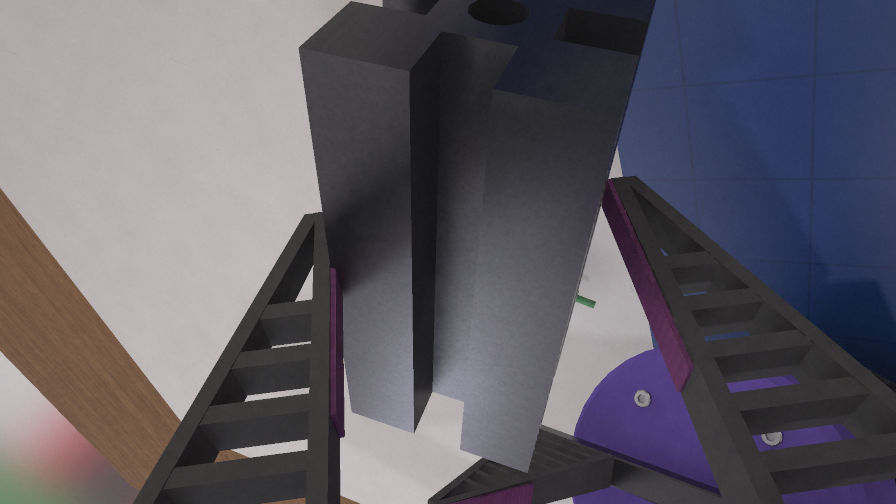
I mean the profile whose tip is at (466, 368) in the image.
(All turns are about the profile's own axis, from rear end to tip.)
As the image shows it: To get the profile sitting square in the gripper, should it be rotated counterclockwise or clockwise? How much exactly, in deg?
counterclockwise, 26.6°
